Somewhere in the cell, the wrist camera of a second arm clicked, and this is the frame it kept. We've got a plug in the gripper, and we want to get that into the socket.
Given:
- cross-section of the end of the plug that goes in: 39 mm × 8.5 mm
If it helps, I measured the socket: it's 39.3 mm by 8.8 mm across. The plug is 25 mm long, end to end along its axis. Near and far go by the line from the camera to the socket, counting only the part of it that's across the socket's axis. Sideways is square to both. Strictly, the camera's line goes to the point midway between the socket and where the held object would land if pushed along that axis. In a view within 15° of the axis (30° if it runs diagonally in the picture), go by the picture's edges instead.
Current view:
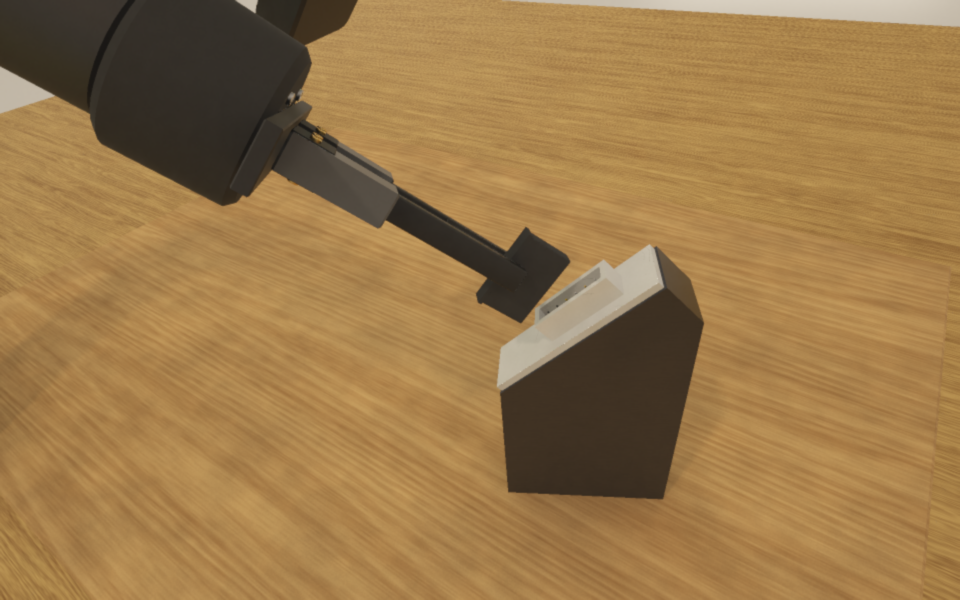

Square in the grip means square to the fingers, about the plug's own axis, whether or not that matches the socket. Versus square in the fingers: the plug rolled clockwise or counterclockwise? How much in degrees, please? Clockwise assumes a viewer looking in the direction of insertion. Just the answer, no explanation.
9° clockwise
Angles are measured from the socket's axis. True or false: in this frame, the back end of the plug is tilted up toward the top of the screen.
False
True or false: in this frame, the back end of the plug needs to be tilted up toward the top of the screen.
True
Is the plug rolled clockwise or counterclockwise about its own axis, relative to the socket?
Counterclockwise
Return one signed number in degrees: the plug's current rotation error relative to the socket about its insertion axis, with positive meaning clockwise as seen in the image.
-15
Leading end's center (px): (543, 289)
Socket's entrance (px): (568, 294)
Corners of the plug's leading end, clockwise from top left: (566, 254), (571, 261), (521, 324), (517, 315)
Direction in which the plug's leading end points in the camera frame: [0.82, 0.45, 0.36]
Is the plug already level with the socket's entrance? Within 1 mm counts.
No
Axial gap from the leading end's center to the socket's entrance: 12.3 mm
